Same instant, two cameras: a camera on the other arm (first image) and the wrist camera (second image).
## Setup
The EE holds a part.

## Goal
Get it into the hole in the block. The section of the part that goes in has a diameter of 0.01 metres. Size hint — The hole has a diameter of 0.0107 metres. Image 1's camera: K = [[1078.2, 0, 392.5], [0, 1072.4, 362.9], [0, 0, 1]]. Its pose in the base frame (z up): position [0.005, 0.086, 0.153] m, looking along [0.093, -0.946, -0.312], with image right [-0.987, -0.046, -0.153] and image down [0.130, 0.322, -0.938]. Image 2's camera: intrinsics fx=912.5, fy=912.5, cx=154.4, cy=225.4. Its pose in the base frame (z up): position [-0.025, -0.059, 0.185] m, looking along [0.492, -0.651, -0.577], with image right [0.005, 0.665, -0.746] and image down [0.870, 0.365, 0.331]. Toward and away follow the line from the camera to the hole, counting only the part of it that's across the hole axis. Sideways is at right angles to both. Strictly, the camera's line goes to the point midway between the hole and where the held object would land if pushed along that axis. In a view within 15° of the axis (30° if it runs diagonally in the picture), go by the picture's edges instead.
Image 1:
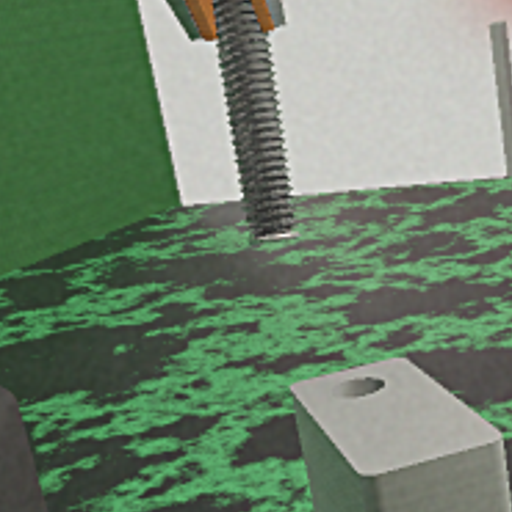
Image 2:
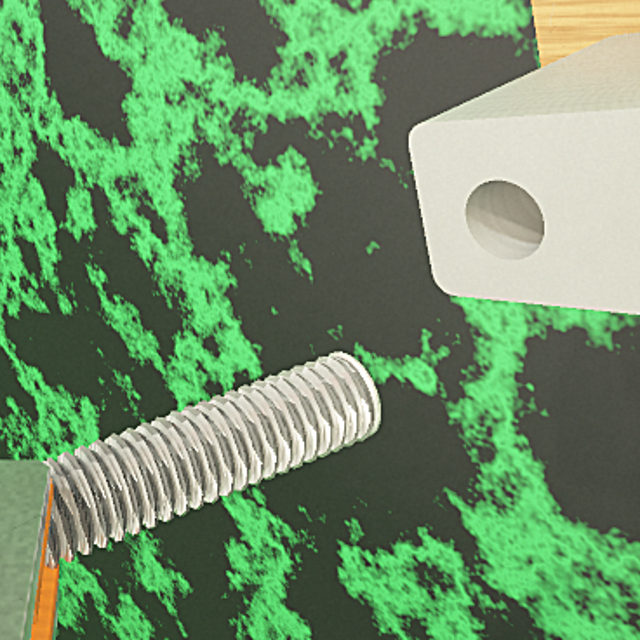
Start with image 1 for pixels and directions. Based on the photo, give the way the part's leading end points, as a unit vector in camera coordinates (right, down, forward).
[0.15, 0.99, 0.07]
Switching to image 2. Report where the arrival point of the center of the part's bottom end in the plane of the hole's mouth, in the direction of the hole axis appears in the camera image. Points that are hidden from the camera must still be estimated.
[498, 291]
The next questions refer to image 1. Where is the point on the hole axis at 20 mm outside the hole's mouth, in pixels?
[339, 286]
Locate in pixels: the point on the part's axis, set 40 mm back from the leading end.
[239, 17]
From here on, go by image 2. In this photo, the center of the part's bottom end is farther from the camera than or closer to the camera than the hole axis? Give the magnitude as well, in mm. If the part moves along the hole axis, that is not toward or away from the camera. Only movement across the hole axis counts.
Farther, 7.2 mm
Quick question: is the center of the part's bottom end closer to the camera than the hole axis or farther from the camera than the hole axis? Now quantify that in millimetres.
Farther, 7.2 mm
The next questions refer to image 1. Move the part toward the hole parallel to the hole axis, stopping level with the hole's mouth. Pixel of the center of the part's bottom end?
[304, 396]
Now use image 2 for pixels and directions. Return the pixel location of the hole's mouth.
[503, 220]
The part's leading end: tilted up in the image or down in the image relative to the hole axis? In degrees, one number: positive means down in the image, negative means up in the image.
11
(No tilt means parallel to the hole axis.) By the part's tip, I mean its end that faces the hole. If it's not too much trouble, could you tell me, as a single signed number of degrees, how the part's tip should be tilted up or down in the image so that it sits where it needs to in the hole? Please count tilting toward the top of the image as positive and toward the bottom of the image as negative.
+11°
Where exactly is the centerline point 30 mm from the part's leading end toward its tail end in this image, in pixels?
[108, 490]
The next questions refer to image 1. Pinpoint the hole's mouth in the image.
[357, 387]
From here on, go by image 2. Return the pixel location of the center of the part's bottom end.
[354, 393]
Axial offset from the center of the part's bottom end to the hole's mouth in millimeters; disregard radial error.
30.3 mm
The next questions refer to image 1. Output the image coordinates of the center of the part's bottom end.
[274, 241]
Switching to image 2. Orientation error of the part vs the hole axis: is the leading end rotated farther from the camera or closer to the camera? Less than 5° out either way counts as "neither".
Closer
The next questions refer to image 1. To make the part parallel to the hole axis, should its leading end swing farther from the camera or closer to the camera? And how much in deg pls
Farther, 14°
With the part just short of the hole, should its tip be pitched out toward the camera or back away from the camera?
Back away from the camera
